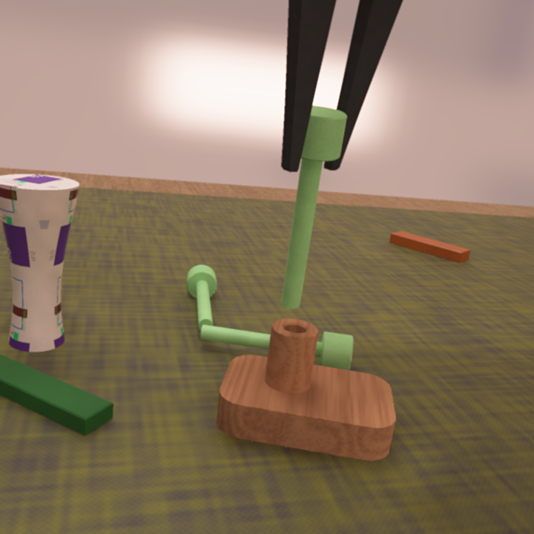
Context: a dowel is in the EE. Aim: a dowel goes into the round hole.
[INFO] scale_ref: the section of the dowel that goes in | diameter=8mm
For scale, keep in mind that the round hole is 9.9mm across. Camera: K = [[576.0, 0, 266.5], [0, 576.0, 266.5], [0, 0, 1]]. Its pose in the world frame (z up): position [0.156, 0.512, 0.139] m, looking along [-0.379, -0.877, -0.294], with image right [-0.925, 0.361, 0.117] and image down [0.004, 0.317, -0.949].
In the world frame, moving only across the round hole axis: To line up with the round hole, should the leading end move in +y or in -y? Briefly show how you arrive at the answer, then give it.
Move right ≈ 3.4 mm, along [-0.89, 0.45, 0.00]
Move away from the camera ≈ 4.3 mm, along [-0.45, -0.89, 0.00]
y: 3.4 × 0.45 + 4.3 × -0.89 = -2.3 mm
=> -y
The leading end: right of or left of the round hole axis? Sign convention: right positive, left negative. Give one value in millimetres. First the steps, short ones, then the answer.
Leading end at (290, 303), round hole at (295, 327)
Gap along the axis ≈ 12.1 mm
Pushed straight in, it lands at (286, 330)
Its miss has a component of 8.0 px left
Scale that way ≈ 2.33 px/mm
Offset = 8.0 / 2.33 = 3.4 mm
=> -3.4
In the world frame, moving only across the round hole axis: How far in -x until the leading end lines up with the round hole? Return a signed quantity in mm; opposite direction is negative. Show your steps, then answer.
Move right ≈ 3.4 mm, along [-0.89, 0.45, 0.00]
Move away from the camera ≈ 4.3 mm, along [-0.45, -0.89, 0.00]
x: 3.4 × -0.89 + 4.3 × -0.45 = -5.0 mm
=> 5.0
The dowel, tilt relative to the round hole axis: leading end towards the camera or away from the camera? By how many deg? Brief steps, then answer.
If it were straight, the dowel would be seen about 70° from end-on
It's seen about 60° from end-on
Its upper end leans 70 - 60 = 10° towards the camera, so its leading end points away from the camera
=> Away, 10 degrees
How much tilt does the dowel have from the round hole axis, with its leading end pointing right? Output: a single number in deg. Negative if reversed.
-1
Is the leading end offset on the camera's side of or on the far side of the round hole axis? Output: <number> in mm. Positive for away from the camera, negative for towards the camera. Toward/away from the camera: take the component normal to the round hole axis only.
-4.3
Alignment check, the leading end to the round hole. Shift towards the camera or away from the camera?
Away
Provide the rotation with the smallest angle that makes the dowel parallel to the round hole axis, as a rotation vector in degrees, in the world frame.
[9, -4, 0]
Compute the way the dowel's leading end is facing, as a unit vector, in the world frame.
[-0.06, -0.16, -0.99]
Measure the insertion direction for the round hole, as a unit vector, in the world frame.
[0.00, 0.00, -1.00]
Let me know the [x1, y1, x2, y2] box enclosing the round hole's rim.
[283, 322, 306, 332]
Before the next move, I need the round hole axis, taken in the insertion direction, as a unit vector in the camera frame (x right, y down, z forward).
[-0.12, 0.95, 0.29]
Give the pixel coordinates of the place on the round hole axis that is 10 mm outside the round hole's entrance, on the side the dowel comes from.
(298, 306)
